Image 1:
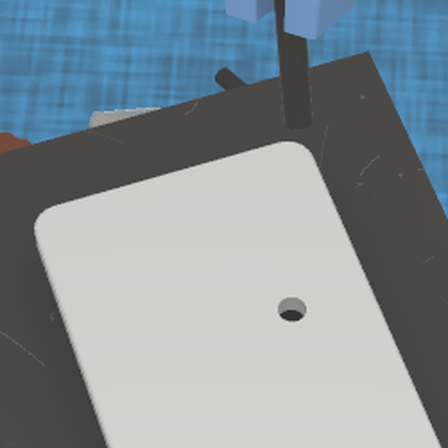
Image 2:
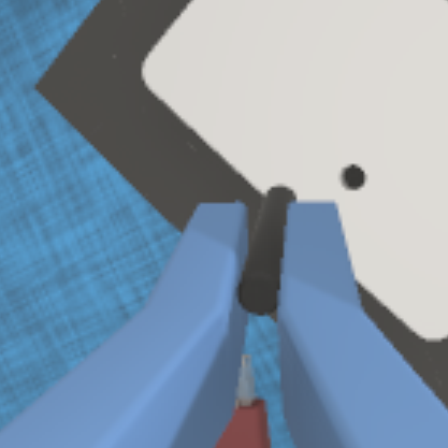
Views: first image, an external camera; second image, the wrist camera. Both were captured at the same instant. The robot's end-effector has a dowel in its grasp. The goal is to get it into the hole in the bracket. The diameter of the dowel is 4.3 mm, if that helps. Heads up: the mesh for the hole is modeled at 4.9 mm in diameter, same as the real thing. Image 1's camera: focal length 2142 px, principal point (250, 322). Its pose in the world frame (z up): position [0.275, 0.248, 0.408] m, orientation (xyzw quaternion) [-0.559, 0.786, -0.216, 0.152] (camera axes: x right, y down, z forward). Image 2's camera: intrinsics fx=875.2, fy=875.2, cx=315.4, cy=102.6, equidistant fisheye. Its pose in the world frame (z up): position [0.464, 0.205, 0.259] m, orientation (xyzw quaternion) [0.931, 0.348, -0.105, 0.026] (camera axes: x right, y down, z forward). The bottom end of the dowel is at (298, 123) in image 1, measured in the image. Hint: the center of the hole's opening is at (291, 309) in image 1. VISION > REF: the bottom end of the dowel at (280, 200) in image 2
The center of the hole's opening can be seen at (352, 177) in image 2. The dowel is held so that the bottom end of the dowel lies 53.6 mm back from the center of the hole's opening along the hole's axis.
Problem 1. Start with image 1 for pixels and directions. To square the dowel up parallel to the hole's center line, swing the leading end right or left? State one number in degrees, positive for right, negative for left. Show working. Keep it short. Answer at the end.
Leading end at (298, 123)
10 mm back along its center line: (294, 69)
If it were straight, that would be at (299, 82)
The difference has a component of 6.1 px left
At about 6.93 px/mm, that's 6.1 / 6.93 = 0.9 mm
Its back end leans asin(0.9 / 10) = 5° that way, so its leading end points right
Final answer: -5
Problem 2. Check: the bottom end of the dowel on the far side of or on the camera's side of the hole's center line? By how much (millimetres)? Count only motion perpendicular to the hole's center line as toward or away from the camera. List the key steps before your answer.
Leading end at (298, 123), hole at (291, 309)
Gap along the axis ≈ 53.6 mm
Pushed straight in, it lands at (291, 309)
Its miss has a component of 0.7 px towards the camera
Scale that way ≈ 5.05 px/mm
Offset = 0.7 / 5.05 = 0.1 mm
Final answer: Camera's side, 0.1 mm
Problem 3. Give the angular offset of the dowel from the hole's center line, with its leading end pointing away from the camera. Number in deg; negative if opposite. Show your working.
If it were straight, the dowel would be seen about 36° from end-on
It's seen about 51° from end-on
Its back end leans 51 - 36 = 15° away from the camera, so its leading end points towards the camera
Final answer: -15
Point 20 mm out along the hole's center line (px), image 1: (294, 245)
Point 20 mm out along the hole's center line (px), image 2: (331, 184)
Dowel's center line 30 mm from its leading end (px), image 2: (262, 283)
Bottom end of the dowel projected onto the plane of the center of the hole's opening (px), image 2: (352, 176)
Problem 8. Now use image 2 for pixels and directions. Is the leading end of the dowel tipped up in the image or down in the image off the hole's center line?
Up
